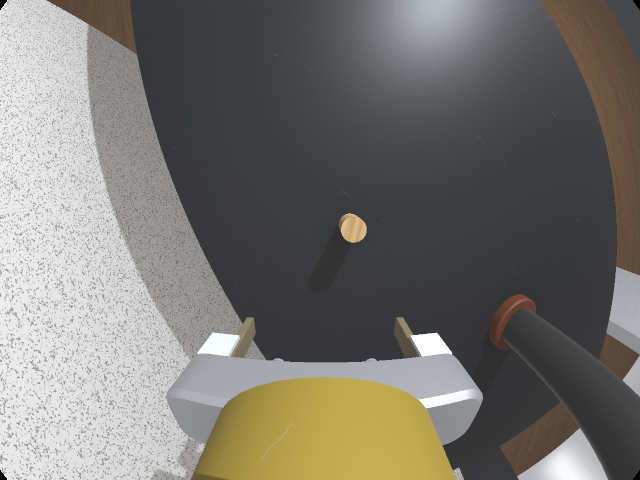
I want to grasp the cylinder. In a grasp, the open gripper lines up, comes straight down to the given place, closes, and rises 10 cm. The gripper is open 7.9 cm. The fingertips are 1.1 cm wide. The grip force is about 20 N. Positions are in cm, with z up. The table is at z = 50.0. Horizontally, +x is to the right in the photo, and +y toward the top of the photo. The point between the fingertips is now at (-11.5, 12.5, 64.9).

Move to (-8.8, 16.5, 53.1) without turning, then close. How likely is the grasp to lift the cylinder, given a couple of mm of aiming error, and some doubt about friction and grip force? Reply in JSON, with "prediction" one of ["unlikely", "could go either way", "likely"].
{"prediction": "likely"}

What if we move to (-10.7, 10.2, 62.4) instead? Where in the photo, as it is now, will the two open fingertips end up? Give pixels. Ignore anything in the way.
(279, 334) and (393, 333)

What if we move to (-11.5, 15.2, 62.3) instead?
(262, 265) and (387, 265)

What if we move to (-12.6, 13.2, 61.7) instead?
(251, 290) and (367, 291)
